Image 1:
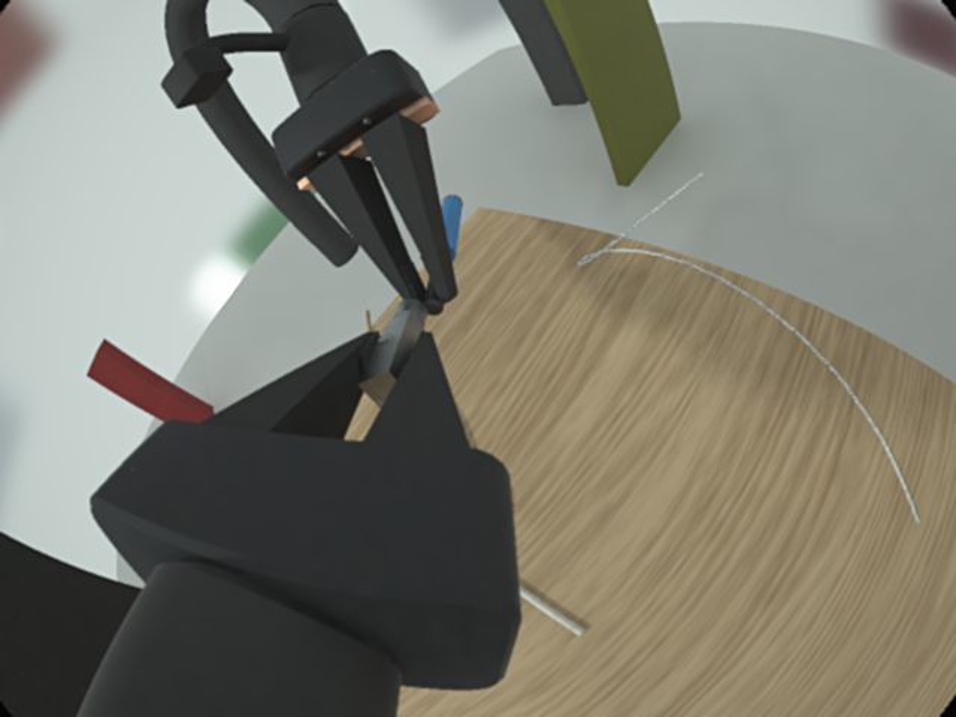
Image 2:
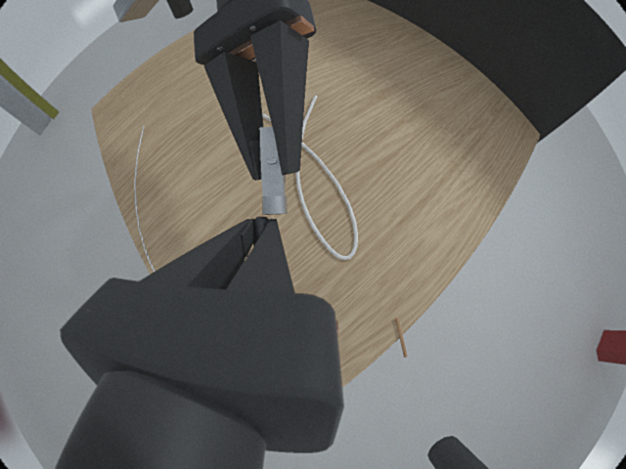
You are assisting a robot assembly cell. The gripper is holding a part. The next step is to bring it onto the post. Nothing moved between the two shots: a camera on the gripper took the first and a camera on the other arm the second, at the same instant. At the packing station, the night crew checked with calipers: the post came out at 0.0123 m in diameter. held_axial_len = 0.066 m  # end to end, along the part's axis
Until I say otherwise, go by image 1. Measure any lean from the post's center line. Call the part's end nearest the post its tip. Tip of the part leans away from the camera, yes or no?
Yes
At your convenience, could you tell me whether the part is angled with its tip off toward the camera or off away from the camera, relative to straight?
Away
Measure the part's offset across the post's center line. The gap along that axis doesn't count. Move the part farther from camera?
No
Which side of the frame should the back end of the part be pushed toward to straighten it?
Right
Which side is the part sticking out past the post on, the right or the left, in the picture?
left
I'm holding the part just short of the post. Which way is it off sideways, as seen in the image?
Left.
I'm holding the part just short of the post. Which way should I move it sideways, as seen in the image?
Right.
